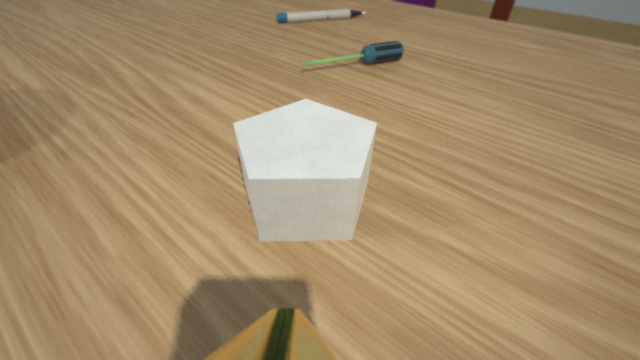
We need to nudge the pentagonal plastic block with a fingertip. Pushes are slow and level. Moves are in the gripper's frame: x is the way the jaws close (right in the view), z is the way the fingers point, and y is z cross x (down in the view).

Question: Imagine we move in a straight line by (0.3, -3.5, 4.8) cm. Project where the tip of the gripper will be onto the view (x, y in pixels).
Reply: (303, 190)

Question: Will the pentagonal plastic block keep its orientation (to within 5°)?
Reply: Yes

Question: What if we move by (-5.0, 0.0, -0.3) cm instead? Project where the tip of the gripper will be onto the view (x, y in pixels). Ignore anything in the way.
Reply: (128, 317)
